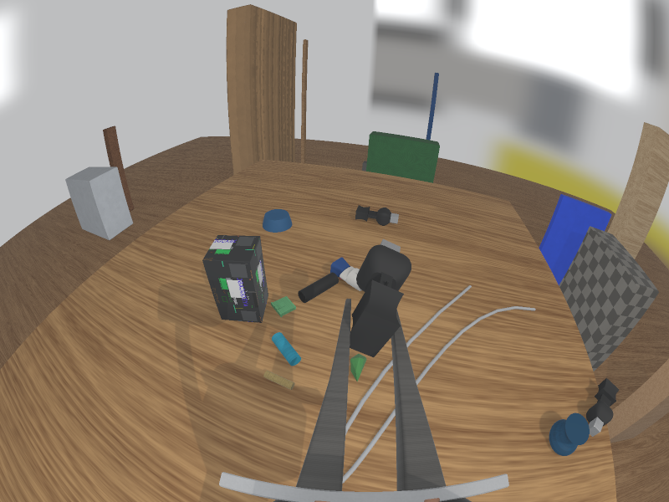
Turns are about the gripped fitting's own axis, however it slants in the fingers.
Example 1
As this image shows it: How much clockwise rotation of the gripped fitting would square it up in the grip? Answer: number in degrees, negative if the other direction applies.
-15.9
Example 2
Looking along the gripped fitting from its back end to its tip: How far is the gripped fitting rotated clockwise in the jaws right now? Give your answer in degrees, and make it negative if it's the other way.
15.9
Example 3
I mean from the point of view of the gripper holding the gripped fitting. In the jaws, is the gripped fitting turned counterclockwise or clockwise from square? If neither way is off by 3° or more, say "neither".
Clockwise
